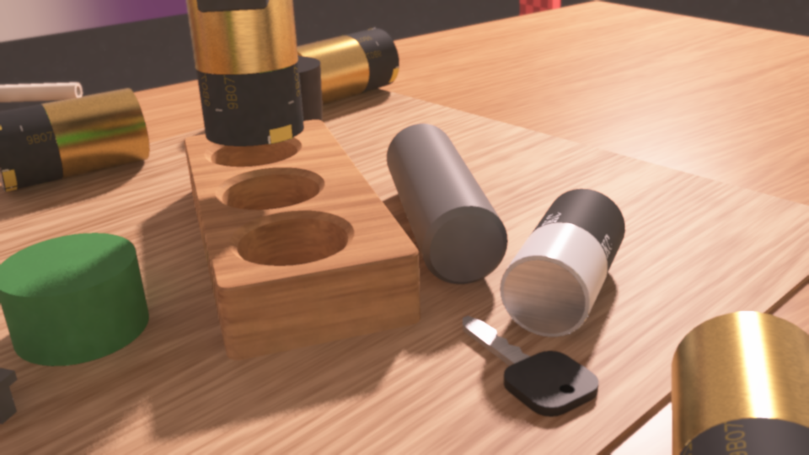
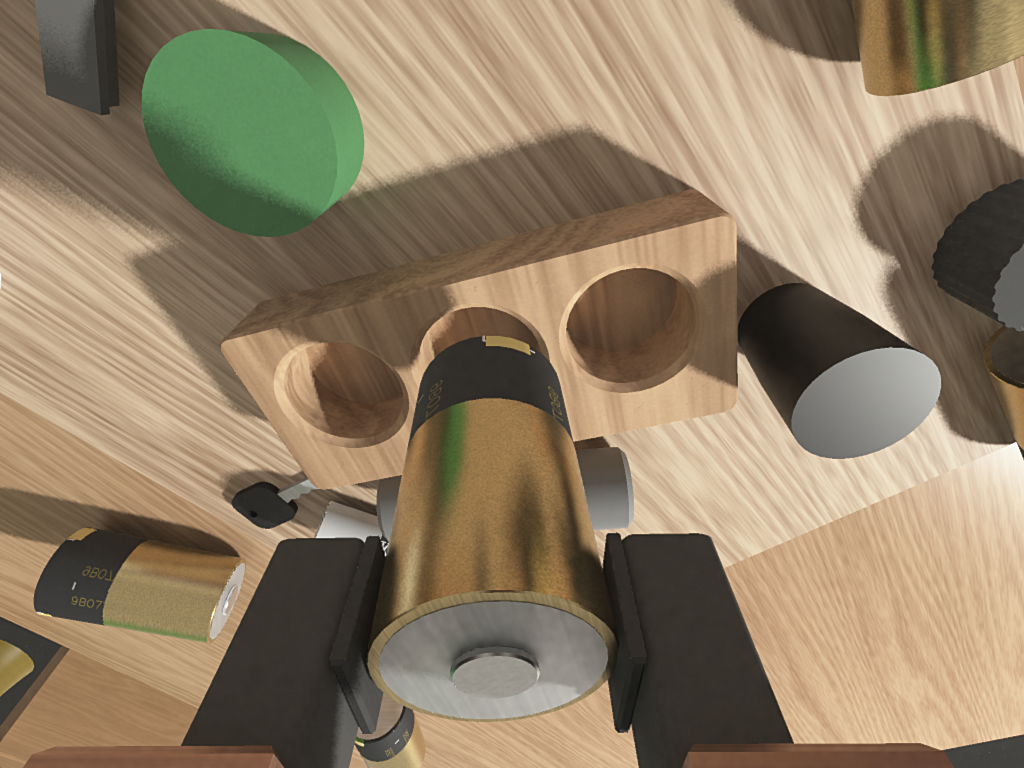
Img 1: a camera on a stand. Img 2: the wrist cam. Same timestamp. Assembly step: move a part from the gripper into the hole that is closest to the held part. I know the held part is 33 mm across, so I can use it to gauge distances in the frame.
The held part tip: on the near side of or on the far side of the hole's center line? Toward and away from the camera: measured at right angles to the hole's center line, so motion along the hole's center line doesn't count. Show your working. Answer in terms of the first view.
The first view: tip at (255, 132), hole at (270, 187)
The second view: tip at (490, 397), hole at (480, 366)
Let g be the gap along the axis, d the offset away from the first view's camera, and s the offset to the right in the first view
s ≈ -2.9 mm
In the first view it looks 18.9 mm out along the axis: 0.92 g + 0.38 d = 18.9
In the second view it looks 3.1 mm across the axis (right is positive): 0.96 d + 0.27 s = 3.1
Solving: g = 18.9 mm, d = 4.0 mm
Final answer: far side

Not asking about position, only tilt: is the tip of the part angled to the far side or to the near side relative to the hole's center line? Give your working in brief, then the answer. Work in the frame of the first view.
If it were straight, the part would be seen about 71° from end-on
It's seen about 74° from end-on
Its back end leans 74 - 71 = 3° to the far side, so its tip points to the near side
Final answer: near side

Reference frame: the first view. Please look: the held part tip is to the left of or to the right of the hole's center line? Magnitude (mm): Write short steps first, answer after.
Tip at (255, 132), hole at (270, 187)
Gap along the axis ≈ 18.8 mm
Pushed straight in, it lands at (261, 183)
Its miss has a component of 8.4 px left
Scale that way ≈ 2.92 px/mm
Offset = 8.4 / 2.92 = 2.9 mm
Final answer: 2.9 mm left
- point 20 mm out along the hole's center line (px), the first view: (264, 132)
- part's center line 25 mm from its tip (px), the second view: (491, 472)
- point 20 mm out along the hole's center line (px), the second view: (475, 412)
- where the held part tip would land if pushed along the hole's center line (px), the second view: (493, 356)
